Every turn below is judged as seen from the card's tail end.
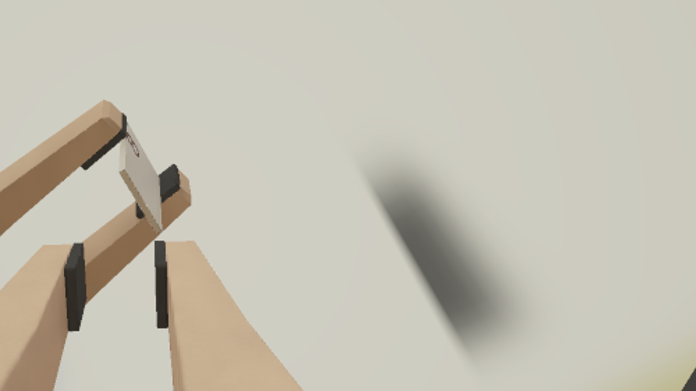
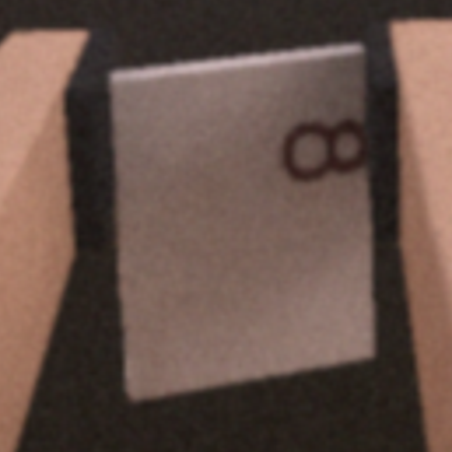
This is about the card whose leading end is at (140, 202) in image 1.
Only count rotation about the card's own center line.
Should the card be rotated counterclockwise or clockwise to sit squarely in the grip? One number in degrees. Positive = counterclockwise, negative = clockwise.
-16
